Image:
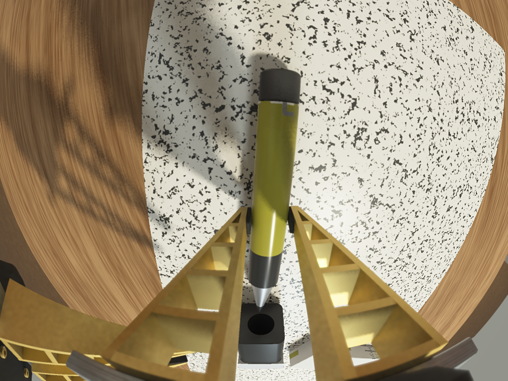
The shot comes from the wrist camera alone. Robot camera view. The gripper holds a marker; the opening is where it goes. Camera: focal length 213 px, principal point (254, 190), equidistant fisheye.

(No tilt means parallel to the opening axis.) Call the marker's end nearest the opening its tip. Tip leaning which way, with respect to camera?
Toward the camera.

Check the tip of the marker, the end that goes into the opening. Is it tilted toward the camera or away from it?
Toward the camera

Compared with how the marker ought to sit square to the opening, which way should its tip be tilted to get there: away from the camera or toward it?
Away from the camera

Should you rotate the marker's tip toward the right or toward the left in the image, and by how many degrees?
Toward the right, 5.8°
